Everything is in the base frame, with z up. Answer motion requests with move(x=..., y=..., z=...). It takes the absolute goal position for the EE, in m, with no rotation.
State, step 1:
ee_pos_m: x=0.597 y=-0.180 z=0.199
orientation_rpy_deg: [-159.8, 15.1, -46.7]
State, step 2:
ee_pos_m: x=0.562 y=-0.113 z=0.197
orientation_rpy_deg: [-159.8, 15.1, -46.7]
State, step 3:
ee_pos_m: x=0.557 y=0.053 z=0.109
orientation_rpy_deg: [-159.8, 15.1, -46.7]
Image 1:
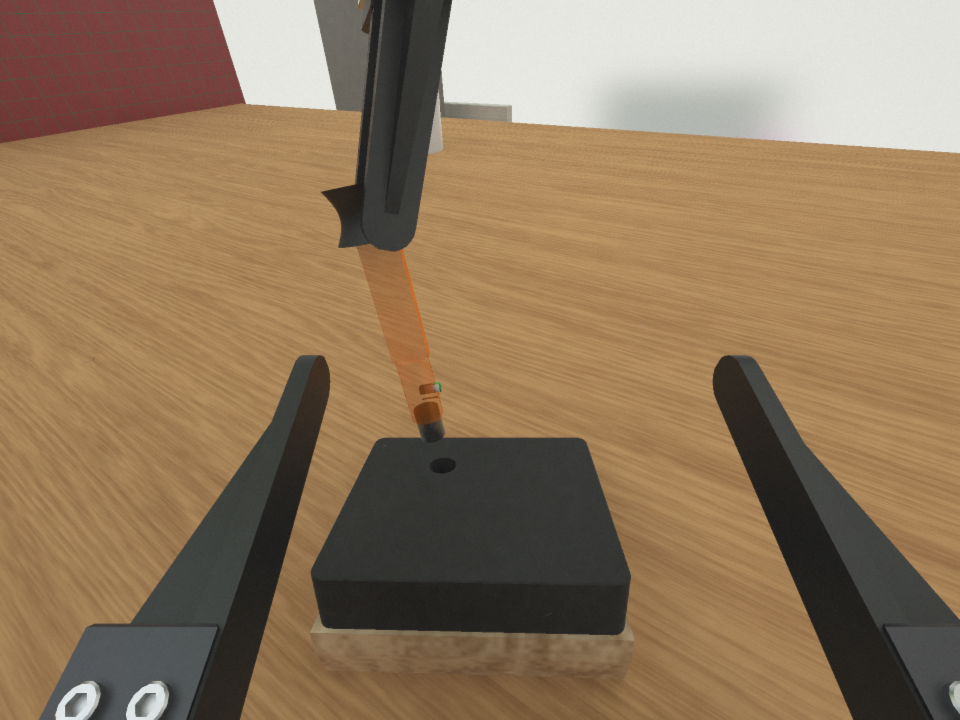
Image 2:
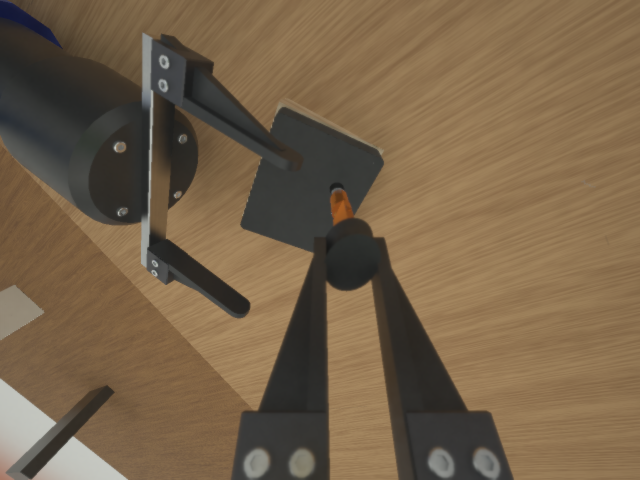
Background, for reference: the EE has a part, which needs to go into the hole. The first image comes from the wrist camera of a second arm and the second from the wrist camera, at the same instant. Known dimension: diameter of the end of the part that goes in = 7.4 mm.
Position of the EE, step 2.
x=0.562 y=-0.113 z=0.197

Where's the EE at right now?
x=0.557 y=0.053 z=0.109

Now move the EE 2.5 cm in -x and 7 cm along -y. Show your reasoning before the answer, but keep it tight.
Now at x=0.557 y=0.053 z=0.109
Move by x=-0.025 y=-0.070 z=0.000
x: 0.557 - 0.025 = 0.532
y: 0.053 - 0.070 = -0.017
z: 0.109 + 0.000 = 0.109
Answer: move(x=0.532, y=-0.017, z=0.109)
